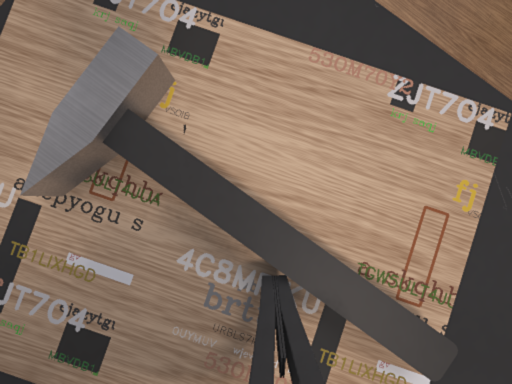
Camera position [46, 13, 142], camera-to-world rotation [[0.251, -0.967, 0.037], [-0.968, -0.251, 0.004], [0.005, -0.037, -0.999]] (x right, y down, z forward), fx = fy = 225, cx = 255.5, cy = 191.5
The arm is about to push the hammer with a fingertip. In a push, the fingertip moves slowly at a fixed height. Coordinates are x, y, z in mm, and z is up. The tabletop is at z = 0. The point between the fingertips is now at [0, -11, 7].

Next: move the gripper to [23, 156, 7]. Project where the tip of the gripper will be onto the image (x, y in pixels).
[10, 176]

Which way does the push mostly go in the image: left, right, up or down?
left

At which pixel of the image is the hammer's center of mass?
[129, 127]

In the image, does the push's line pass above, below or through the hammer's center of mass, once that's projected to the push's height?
Below it

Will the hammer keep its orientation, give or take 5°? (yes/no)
no

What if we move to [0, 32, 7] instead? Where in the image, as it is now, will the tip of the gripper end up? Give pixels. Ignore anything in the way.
[203, 267]
